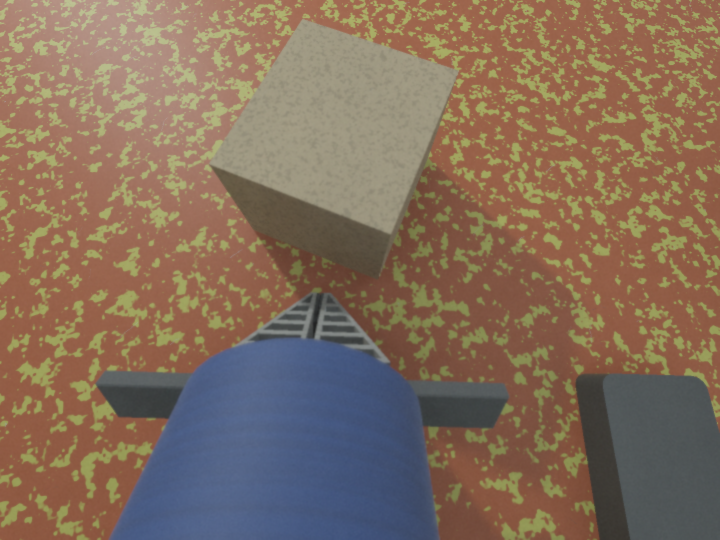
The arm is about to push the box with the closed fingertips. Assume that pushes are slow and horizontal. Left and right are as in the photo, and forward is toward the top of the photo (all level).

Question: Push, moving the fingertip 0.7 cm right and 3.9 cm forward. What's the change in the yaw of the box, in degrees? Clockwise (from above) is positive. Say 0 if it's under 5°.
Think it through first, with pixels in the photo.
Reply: The push goes from (321, 306) to (338, 229).
In the photo, it goes mostly up.
The center of mass is at (343, 160). Projected to the push's height, it's at (344, 180).
The push's line passes through the center of mass.
Pushing up, through the center of mass, slides it with almost no turn.
Answer: 0

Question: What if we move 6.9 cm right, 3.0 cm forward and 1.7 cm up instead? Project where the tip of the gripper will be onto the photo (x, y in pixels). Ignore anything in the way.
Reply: (474, 233)

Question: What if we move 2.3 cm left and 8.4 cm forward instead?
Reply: (284, 151)

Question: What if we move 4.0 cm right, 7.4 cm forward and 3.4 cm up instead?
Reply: (412, 123)

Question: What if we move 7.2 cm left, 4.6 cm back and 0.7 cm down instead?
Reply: (154, 411)

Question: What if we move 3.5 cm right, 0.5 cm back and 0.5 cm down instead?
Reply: (395, 318)
